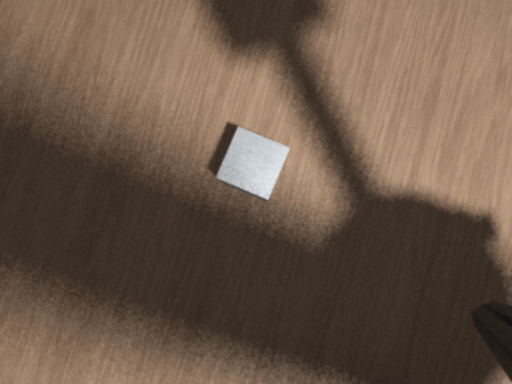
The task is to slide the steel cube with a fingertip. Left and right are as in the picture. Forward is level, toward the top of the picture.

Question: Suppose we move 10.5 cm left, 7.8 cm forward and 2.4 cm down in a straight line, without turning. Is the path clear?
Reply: Yes
